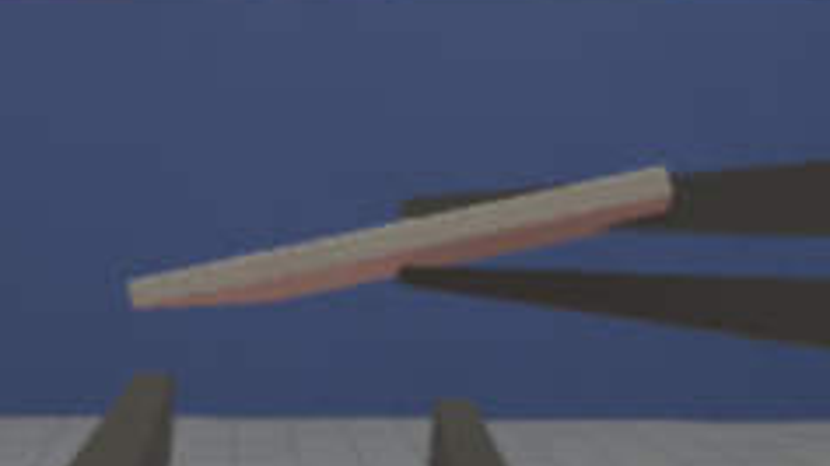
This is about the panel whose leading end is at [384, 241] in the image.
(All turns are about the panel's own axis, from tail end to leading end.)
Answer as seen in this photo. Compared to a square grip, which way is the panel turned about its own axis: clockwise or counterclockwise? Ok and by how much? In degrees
counterclockwise, 13°
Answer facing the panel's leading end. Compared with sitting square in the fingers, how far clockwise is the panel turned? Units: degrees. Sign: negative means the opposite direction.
-13
